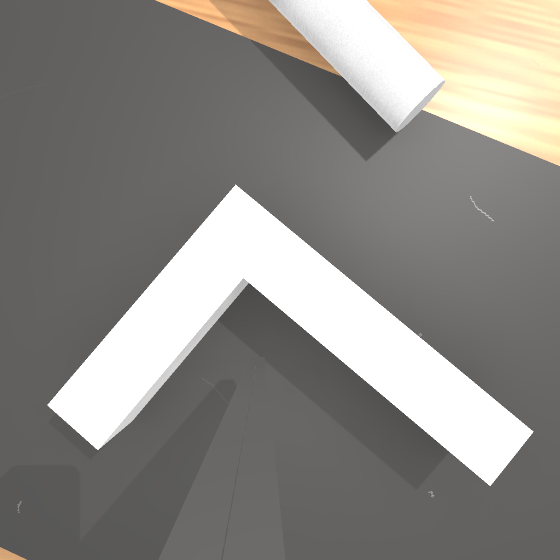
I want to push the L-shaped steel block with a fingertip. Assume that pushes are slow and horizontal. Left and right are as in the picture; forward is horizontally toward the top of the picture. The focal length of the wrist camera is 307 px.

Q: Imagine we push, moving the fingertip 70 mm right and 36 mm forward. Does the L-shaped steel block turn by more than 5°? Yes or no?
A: Yes

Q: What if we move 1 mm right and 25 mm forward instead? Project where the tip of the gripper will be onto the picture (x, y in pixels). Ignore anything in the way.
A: (262, 299)
